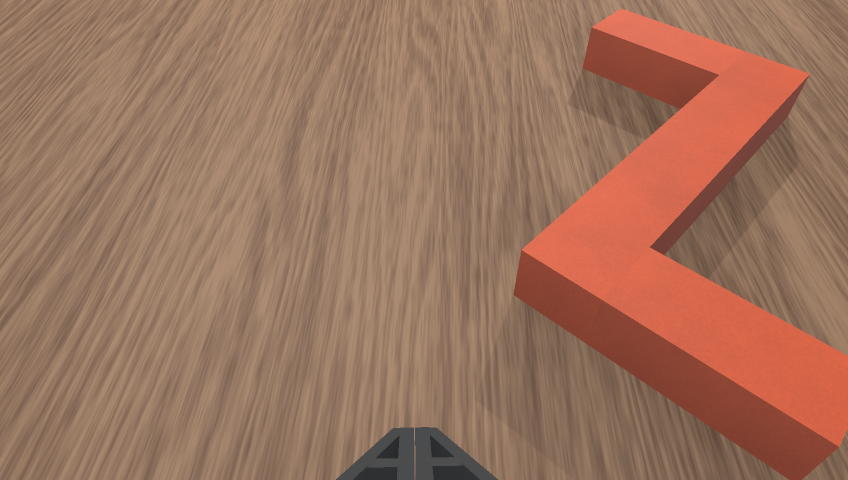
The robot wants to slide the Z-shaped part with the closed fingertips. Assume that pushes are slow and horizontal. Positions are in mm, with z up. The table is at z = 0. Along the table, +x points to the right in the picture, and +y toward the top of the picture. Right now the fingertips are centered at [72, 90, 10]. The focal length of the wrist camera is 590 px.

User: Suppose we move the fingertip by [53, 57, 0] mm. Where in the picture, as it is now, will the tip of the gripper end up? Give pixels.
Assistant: [603, 246]

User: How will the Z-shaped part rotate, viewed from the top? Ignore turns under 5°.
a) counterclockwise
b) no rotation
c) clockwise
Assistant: b
